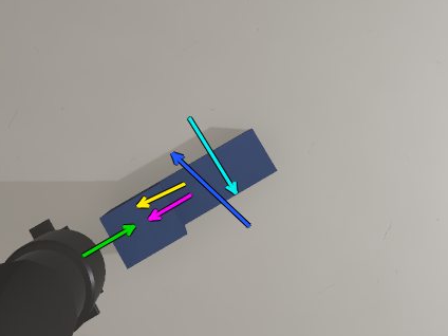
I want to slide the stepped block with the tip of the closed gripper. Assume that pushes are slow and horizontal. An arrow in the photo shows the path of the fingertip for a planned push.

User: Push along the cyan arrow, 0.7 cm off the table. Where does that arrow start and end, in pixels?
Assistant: From (189, 118) to (235, 192)

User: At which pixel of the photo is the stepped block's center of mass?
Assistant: (168, 206)

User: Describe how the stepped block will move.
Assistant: It slides, and turns clockwise by about 35° (seen from above).
